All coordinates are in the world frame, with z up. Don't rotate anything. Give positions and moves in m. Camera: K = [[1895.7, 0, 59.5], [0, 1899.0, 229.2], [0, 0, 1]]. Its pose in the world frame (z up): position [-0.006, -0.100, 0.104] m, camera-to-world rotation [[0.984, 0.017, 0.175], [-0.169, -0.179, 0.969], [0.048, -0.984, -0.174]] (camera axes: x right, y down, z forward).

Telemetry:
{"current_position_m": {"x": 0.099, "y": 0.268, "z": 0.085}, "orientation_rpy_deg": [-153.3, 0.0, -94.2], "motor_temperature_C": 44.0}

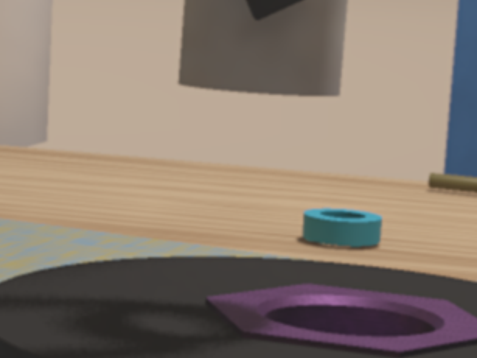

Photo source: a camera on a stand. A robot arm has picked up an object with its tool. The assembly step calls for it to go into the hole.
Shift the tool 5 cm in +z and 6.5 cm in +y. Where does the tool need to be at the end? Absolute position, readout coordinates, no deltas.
{"x": 0.099, "y": 0.333, "z": 0.135}
